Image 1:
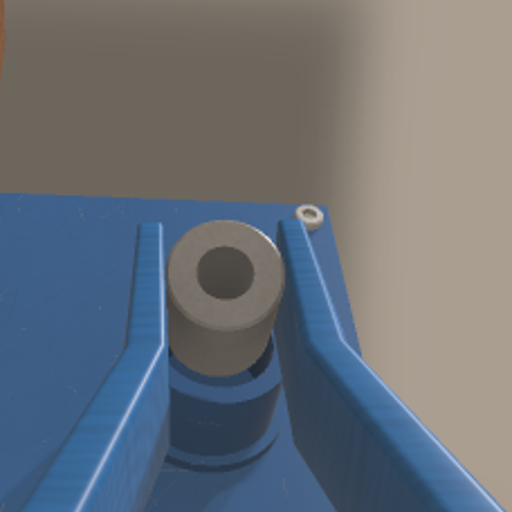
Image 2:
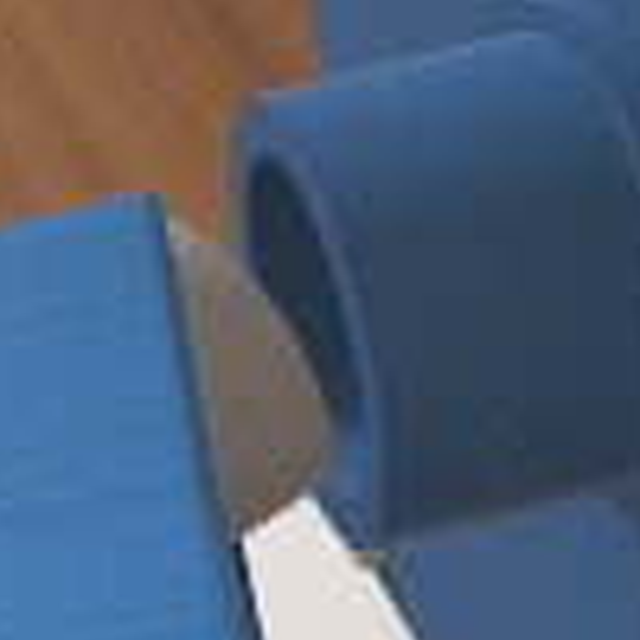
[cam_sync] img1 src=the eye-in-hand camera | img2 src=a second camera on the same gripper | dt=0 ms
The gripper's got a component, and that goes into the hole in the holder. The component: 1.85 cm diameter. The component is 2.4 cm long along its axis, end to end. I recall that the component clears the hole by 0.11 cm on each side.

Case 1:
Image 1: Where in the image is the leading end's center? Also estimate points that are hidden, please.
[217, 325]

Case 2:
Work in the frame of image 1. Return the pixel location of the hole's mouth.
[216, 340]

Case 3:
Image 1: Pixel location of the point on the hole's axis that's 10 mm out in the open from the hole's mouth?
[224, 303]

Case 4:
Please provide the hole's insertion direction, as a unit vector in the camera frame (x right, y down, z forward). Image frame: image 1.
[-0.07, 0.70, 0.71]

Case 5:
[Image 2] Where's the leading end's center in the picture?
[228, 357]

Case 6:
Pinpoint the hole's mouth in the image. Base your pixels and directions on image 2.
[302, 324]

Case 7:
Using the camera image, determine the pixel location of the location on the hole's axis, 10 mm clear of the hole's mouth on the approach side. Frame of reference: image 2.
[138, 365]

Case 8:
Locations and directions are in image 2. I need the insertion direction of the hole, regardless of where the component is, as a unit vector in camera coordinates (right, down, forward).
[0.97, -0.24, 0.04]

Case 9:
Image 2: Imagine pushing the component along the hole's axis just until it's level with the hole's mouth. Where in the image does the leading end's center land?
[307, 337]

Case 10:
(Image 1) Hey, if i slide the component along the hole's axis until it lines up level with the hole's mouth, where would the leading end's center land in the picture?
[213, 343]

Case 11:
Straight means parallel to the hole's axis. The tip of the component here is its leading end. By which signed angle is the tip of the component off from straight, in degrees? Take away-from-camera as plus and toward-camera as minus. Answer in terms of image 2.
+13°

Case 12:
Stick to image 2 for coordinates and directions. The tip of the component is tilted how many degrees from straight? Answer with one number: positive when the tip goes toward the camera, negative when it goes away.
-13°

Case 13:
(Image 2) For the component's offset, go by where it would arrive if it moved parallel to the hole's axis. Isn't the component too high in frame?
No

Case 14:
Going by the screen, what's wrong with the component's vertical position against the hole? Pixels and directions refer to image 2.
It's low

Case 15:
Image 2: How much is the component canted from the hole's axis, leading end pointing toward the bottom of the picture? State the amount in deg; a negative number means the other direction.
-17

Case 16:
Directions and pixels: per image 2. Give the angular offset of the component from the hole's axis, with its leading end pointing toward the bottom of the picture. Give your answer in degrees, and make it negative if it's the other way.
-17
